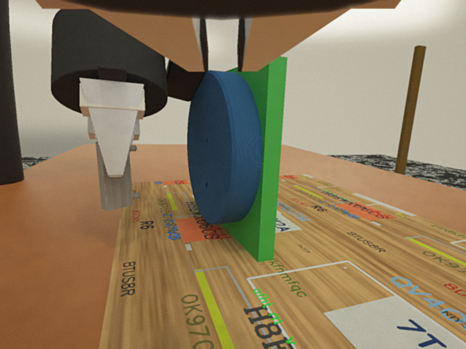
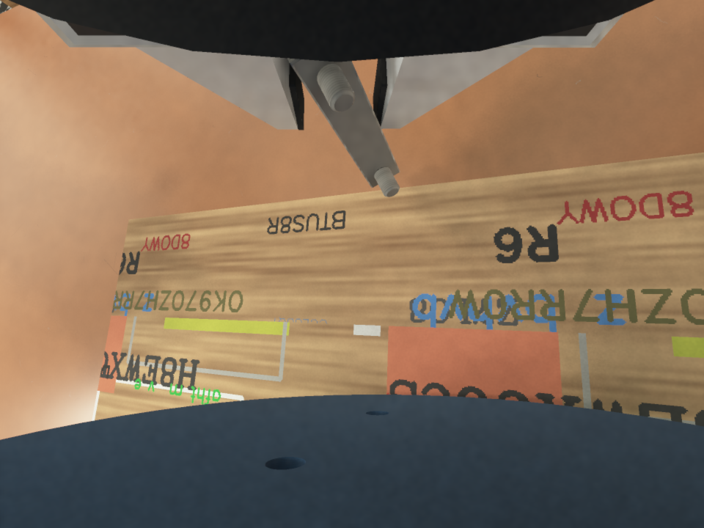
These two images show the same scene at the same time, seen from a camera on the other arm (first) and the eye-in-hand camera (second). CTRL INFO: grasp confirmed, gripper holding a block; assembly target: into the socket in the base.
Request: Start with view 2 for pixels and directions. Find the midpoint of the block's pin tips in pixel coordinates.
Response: [373, 157]
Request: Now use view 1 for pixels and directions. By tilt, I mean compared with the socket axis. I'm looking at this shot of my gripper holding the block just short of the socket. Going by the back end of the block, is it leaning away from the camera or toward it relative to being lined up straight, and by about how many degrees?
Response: Toward the camera, 23°
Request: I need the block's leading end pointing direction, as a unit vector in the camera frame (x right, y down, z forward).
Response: [0.69, -0.12, 0.71]
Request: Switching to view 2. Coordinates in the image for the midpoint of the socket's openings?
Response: [343, 431]
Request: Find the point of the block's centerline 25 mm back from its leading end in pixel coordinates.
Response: [333, 83]
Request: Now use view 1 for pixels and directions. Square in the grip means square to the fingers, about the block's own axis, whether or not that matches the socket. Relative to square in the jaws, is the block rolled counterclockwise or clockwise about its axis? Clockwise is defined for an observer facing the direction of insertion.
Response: clockwise
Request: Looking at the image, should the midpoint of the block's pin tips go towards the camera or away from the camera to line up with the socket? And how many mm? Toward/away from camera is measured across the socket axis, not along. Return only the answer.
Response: towards, 6.4 mm
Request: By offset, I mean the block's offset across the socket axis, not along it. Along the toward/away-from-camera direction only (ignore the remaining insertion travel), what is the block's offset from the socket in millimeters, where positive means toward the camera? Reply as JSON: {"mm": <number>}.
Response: {"mm": -6.4}
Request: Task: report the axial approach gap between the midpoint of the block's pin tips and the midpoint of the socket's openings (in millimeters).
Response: 56.9 mm
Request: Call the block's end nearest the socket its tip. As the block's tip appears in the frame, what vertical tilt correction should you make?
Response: Tip tilted down
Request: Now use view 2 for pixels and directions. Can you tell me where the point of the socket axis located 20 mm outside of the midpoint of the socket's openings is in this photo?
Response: [343, 321]
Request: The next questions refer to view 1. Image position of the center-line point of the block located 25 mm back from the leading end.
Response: [106, 175]
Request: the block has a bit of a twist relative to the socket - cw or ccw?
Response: ccw
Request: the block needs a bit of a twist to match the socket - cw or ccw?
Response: cw
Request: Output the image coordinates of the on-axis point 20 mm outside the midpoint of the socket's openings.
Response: [184, 165]
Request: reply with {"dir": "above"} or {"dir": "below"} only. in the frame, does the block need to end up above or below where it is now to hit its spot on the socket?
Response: {"dir": "above"}
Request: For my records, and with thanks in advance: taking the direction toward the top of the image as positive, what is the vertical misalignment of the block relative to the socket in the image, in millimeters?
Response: -4.0 mm
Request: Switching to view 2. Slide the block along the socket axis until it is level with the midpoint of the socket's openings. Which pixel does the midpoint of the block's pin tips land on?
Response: [381, 427]
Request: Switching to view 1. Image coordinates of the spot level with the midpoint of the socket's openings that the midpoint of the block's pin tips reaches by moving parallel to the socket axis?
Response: [204, 168]
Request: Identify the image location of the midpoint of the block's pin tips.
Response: [137, 171]
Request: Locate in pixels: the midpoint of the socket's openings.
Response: [206, 164]
